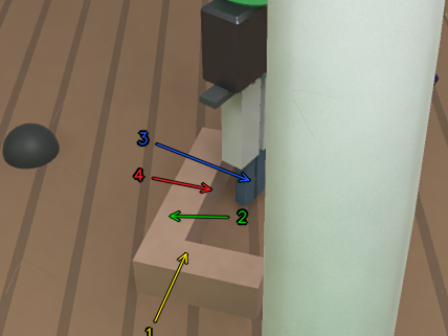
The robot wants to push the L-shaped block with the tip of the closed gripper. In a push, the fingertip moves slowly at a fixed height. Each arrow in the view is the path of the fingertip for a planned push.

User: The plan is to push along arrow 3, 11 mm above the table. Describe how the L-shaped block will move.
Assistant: It slides, and turns clockwise by about 30° (seen from above).
